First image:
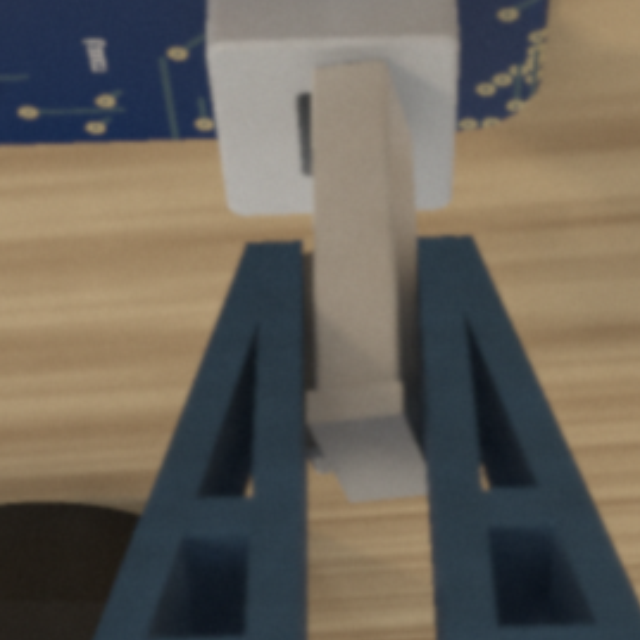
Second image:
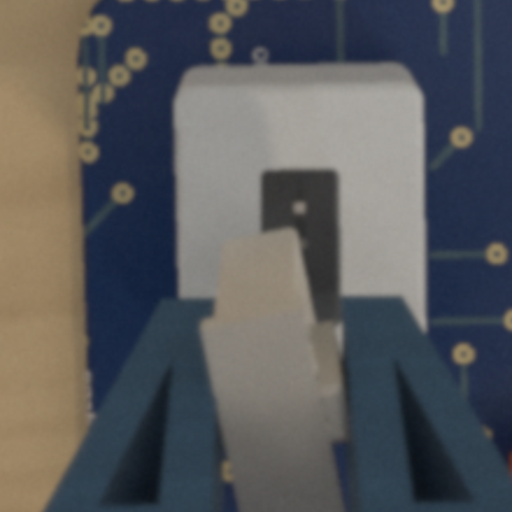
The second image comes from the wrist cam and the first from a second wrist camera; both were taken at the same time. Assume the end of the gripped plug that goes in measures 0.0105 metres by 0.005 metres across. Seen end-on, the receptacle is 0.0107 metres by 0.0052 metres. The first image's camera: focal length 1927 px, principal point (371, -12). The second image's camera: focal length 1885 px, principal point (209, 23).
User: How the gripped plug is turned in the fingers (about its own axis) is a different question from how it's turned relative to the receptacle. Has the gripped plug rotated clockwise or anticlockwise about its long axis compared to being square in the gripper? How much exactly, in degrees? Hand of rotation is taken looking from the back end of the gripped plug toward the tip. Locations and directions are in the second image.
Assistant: Anticlockwise, 10.5 degrees
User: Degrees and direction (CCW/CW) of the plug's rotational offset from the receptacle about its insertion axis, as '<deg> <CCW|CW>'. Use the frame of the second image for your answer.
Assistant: 10.5 CCW
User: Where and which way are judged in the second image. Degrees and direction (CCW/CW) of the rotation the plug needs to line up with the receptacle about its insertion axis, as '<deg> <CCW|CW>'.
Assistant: 10.5 CW
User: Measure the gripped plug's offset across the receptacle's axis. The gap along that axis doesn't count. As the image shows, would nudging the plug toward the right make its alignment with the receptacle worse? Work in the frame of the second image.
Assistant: No
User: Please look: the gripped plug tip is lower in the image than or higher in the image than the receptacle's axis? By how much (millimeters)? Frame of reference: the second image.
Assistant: Lower, 4 mm
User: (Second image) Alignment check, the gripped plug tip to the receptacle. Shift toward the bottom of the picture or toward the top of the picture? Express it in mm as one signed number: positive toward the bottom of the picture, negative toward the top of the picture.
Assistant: -4
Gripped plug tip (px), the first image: (363, 103)
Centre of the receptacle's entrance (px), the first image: (336, 134)
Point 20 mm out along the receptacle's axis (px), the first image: (343, 404)
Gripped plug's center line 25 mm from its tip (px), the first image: (374, 455)
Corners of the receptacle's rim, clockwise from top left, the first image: (295, 92), (374, 90), (375, 174), (301, 176)
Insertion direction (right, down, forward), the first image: [-0.03, -0.80, 0.60]
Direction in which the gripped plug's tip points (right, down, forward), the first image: [-0.03, -0.80, 0.60]
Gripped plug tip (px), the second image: (274, 309)
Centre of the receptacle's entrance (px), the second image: (301, 249)
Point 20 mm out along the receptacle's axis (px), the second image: (306, 327)
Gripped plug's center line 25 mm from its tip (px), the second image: (274, 426)
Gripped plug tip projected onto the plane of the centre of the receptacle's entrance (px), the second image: (274, 308)
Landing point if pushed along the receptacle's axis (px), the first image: (362, 101)
